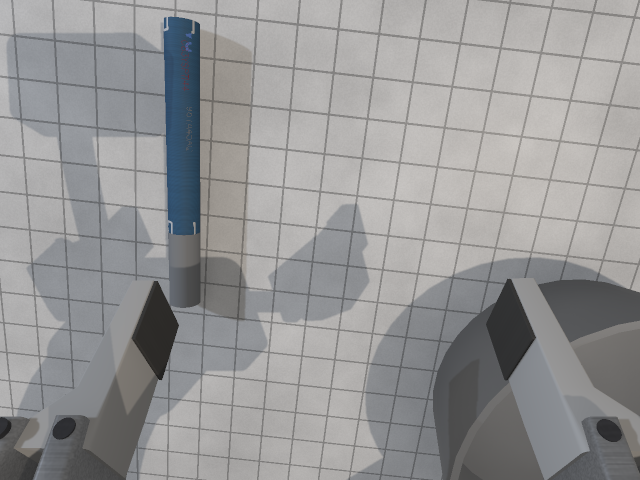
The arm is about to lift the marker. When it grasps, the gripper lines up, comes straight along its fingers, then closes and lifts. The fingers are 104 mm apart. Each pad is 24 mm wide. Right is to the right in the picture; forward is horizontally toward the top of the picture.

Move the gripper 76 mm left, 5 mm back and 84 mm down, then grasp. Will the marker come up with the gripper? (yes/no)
yes
